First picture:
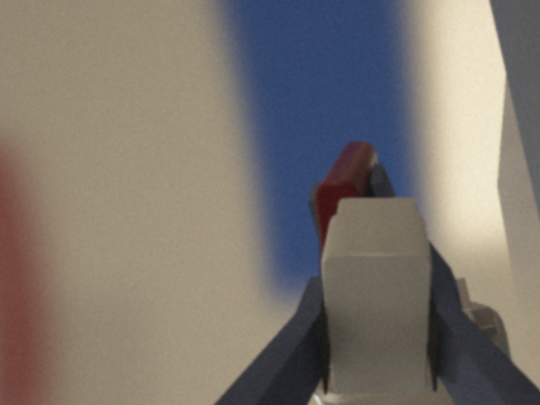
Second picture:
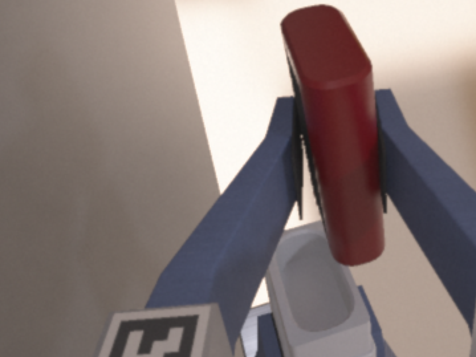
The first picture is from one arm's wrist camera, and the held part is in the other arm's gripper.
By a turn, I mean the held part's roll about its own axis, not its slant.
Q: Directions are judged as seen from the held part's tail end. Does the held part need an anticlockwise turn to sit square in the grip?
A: no

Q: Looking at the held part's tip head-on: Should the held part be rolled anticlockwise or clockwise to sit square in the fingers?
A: anticlockwise
